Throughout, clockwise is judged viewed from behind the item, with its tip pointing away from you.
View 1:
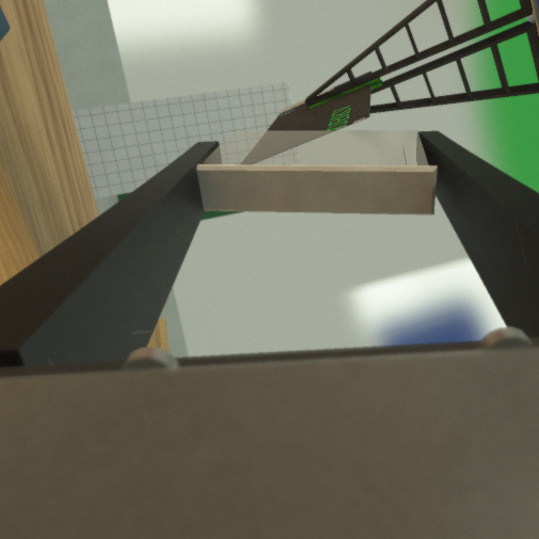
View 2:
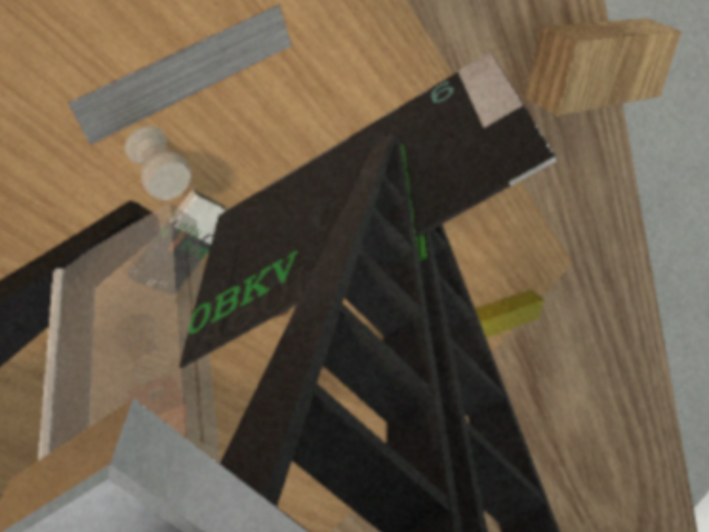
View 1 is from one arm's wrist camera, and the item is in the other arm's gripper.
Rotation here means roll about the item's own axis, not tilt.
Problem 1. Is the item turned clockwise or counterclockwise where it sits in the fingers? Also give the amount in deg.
0°
